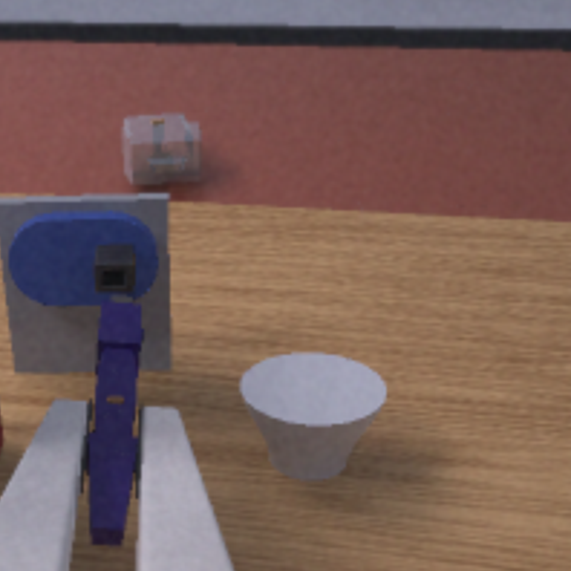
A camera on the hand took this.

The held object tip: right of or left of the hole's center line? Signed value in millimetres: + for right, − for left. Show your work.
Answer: Leading end at [121, 299], hole at [114, 278]
Gap along the axis ≈ 10.2 mm
Pushed straight in, it lands at [123, 281]
Its miss has a component of 9.5 px right
Scale that way ≈ 4.38 px/mm
Offset = 9.5 / 4.38 = 2.2 mm
Answer: +2.2
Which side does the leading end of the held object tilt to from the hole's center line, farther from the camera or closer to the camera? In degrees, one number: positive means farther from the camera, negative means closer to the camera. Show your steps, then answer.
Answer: If it were straight, the held object would be seen about 25° from end-on
It's seen about 23° from end-on
Its tail end leans 25 - 23 = 2° closer to the camera, so its leading end points farther from the camera
Answer: +2
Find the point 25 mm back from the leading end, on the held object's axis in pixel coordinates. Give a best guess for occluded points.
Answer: [118, 349]
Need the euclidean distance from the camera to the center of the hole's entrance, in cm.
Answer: 22.8 cm
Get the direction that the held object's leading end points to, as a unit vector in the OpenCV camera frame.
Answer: [-0.01, -0.52, 0.85]
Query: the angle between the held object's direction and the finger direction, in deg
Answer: 4
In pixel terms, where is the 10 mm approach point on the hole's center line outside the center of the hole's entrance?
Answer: [112, 296]
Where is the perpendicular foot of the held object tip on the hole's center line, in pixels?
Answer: [112, 297]
